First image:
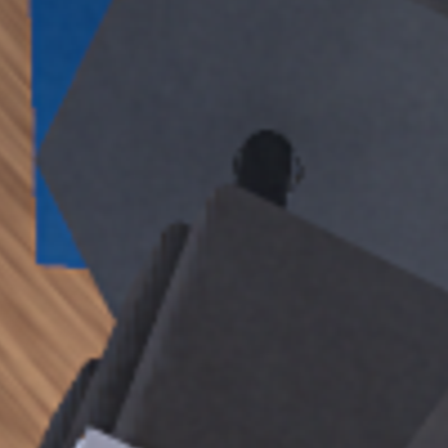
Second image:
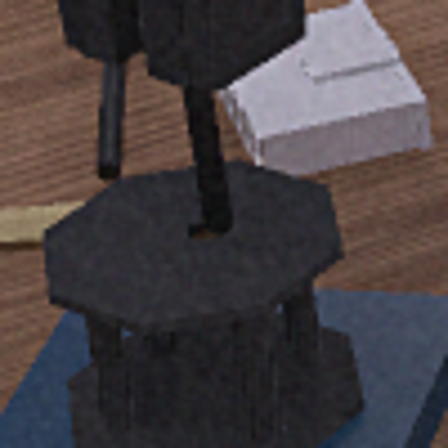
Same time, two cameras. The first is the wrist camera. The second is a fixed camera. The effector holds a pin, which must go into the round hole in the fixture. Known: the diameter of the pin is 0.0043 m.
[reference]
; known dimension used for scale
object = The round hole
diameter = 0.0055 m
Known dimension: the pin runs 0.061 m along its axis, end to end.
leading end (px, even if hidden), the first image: (267,148)
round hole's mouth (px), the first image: (267,169)
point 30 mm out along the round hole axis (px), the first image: (192,391)
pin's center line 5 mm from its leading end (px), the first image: (263,179)
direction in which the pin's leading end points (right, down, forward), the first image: [-0.06, -0.40, 0.91]
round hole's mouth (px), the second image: (204,229)
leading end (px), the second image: (219,228)
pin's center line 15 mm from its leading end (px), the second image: (205,143)
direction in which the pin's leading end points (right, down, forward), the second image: [0.13, 0.87, 0.48]
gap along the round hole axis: 0.3 mm
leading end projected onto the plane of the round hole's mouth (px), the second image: (220,230)
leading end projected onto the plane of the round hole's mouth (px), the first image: (268,146)

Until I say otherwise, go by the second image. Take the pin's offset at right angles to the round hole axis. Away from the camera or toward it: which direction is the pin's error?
Toward the camera.

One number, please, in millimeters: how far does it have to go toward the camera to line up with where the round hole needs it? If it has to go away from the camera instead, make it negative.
-0.9 mm

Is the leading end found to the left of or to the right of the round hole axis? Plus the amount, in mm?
right, 2.1 mm

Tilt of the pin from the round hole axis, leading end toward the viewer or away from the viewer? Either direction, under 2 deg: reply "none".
away

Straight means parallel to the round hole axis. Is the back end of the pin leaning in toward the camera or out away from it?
toward
